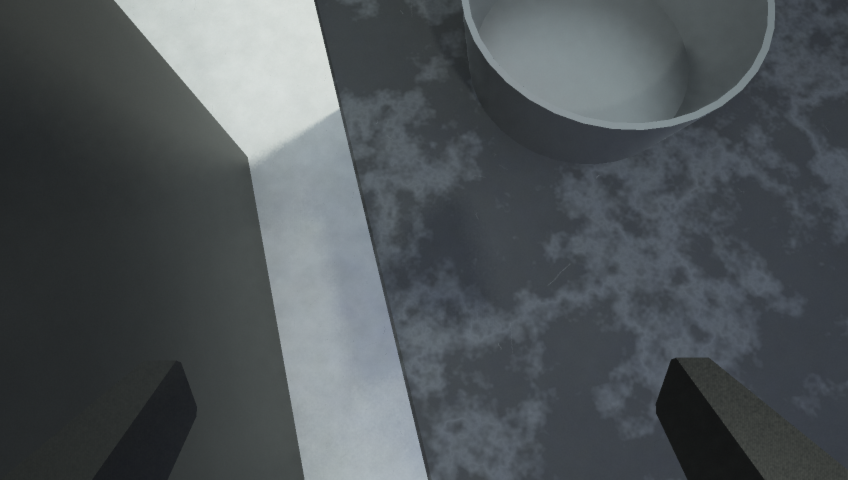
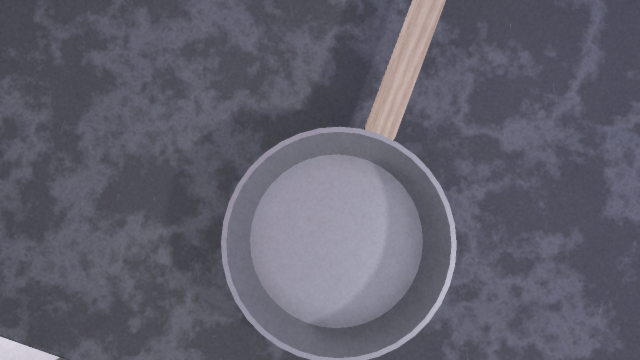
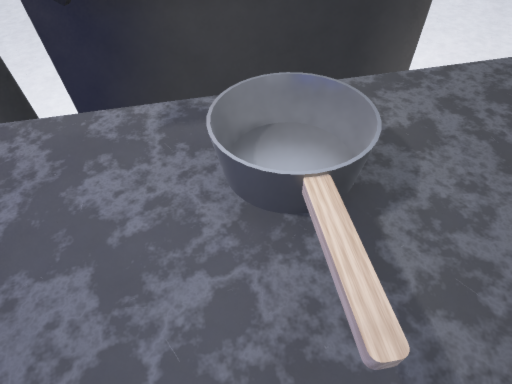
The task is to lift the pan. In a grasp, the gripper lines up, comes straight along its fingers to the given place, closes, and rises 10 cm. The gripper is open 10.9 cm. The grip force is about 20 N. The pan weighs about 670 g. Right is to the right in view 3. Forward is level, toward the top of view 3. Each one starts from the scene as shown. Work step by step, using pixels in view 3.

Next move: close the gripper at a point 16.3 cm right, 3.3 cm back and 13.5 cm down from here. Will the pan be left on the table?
Open fingertips: (266, 141) and (268, 88)
Their height above the table: 1.2 cm
Way in: a finger hits the pan at (212, 105).
Answer: Yes

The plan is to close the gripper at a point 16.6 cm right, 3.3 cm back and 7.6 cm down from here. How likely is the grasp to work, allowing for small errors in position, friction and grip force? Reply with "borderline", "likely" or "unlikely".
Open fingertips: (268, 91) and (270, 42)
Their height above the table: 7.2 cm
Way in: clear.
Between the pads: nothing. They close 0.8 cm to the side of it.
Answer: unlikely
